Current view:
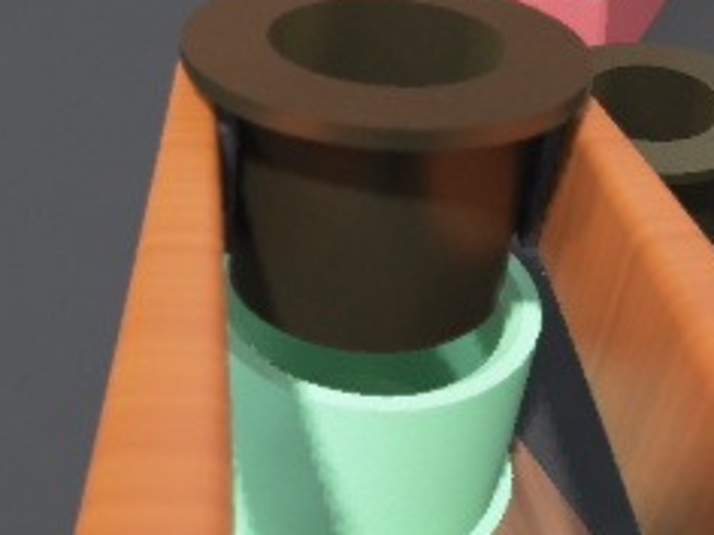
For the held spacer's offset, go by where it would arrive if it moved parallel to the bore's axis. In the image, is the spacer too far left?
Yes
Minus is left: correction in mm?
1.1 mm
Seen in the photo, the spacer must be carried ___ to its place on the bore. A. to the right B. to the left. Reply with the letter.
A
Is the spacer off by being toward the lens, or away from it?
Toward the lens, 6.9 mm.
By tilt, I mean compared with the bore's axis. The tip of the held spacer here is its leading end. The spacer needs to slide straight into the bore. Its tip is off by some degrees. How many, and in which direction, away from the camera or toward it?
3 degrees, toward the camera.
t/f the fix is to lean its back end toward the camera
true
